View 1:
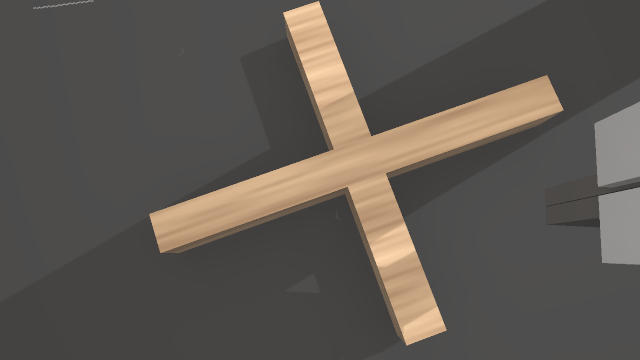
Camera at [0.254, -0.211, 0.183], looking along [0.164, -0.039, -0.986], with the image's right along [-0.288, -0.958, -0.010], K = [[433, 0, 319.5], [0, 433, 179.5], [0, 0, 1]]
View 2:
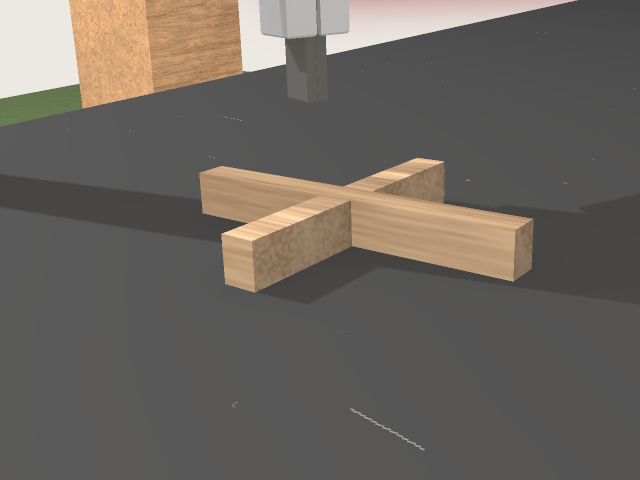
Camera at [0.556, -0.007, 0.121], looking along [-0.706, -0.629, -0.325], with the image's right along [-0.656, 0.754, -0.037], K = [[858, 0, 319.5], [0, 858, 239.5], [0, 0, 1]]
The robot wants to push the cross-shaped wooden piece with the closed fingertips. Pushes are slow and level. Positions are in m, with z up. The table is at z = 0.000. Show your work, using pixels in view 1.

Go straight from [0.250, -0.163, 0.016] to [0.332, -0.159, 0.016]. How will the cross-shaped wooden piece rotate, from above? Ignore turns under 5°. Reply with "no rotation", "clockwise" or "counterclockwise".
Center of mass: [357, 166]
Path: [206, 300] to [147, 104]
Looking along the push, its line passes 0.072 m left of the center of mass.
Pushing on the left turns it clockwise.
Answer: clockwise
